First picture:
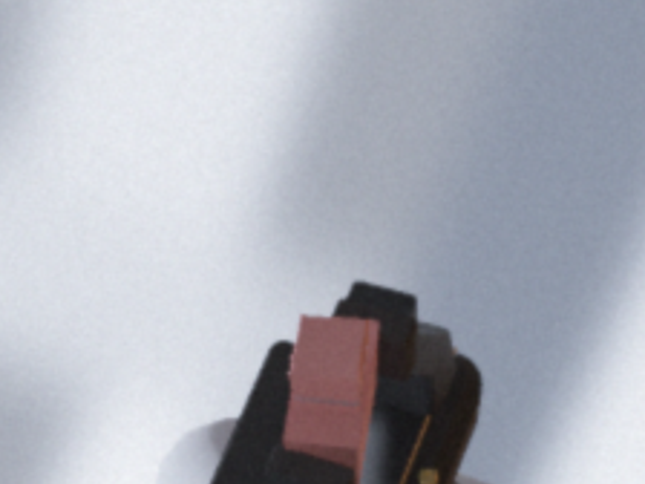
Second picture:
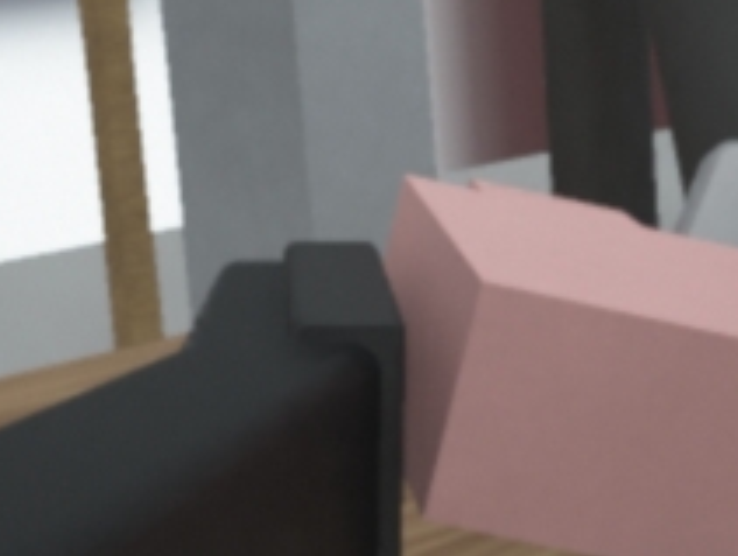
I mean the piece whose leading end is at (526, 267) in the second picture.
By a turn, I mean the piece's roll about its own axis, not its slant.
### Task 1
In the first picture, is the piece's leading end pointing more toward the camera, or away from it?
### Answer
toward
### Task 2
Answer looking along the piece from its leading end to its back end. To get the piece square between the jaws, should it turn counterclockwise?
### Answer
no
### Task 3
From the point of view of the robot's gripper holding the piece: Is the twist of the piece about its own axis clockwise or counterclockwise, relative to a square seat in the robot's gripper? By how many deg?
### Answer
13 degrees clockwise
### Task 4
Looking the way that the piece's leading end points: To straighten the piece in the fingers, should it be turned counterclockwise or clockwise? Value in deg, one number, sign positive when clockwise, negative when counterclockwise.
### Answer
-13
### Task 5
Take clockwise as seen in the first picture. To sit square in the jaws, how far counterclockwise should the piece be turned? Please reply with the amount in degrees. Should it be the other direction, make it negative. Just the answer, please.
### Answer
-13
